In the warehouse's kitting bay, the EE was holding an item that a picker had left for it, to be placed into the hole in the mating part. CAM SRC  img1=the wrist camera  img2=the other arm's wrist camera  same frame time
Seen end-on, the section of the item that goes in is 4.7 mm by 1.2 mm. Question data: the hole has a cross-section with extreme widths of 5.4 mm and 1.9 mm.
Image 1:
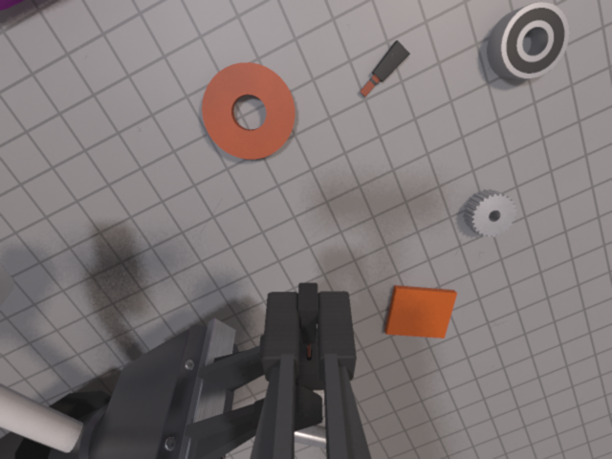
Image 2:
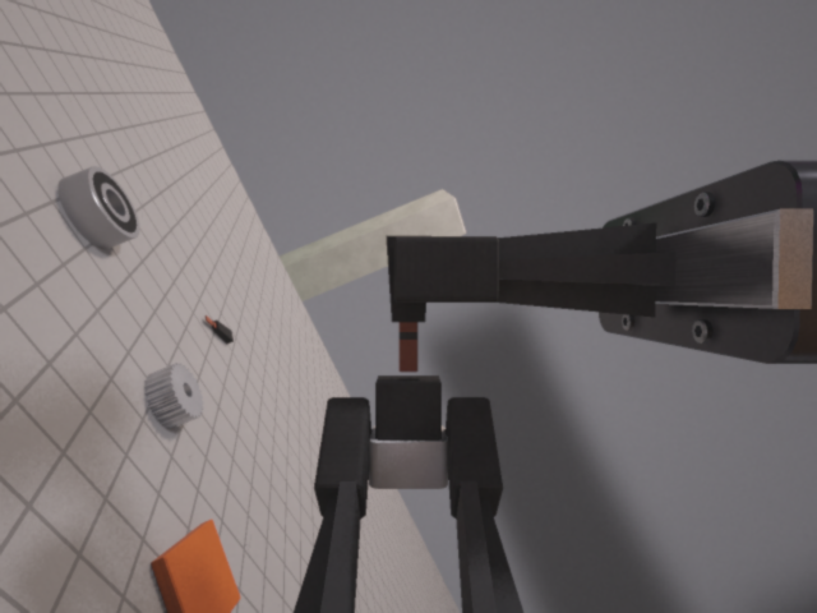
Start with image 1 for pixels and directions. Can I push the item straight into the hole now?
Yes. It's lined up and straight, so slide it straight in.
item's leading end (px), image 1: (308, 351)
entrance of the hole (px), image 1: (309, 353)
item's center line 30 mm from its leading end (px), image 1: (308, 301)
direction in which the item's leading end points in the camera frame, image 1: [0.01, 0.74, 0.67]
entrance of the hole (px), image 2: (408, 379)
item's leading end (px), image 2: (408, 371)
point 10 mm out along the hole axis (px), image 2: (408, 338)
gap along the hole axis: 2 mm
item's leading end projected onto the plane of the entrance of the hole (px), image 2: (408, 379)
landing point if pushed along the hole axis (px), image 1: (309, 353)
